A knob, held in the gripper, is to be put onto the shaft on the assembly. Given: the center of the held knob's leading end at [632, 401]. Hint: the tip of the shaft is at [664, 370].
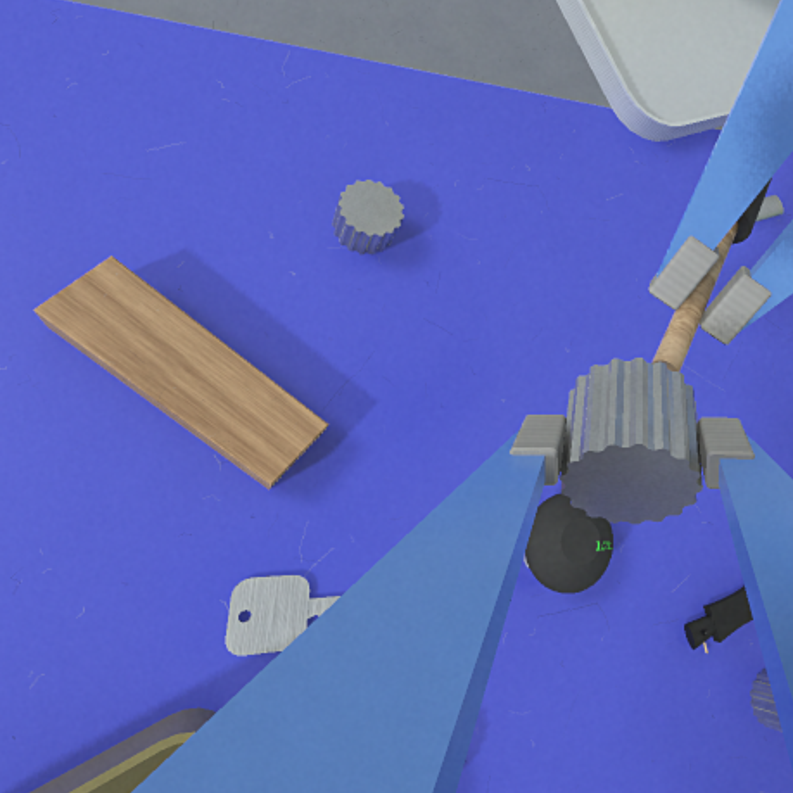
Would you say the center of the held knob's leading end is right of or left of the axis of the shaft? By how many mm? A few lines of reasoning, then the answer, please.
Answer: Leading end at [632, 401], shaft at [664, 370]
Gap along the axis ≈ 11.9 mm
Pushed straight on, it lands at [650, 361]
Its miss has a component of 16.4 px left
Scale that way ≈ 4.46 px/mm
Offset = 16.4 / 4.46 = 3.7 mm
Answer: 3.7 mm left
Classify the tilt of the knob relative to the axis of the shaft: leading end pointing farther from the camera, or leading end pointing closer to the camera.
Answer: farther
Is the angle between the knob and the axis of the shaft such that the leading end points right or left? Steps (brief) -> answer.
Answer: Leading end at [632, 401]
20 mm back along its center line: [631, 482]
If it were straight, that would be at [596, 480]
The difference has a component of 32.4 px right
At about 5.25 px/mm, that's 32.4 / 5.25 = 6.2 mm
Its tail end leans asin(6.2 / 20) = 18° that way, so its leading end points left
Answer: left
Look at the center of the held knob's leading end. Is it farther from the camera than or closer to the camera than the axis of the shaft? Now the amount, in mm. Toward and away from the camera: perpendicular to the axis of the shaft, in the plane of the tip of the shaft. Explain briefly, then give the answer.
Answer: Leading end at [632, 401], shaft at [664, 370]
Gap along the axis ≈ 11.9 mm
Pushed straight on, it lands at [650, 361]
Its miss has a component of 2.5 px closer to the camera
Scale that way ≈ 2.73 px/mm
Offset = 2.5 / 2.73 = 0.9 mm
Answer: 0.9 mm closer
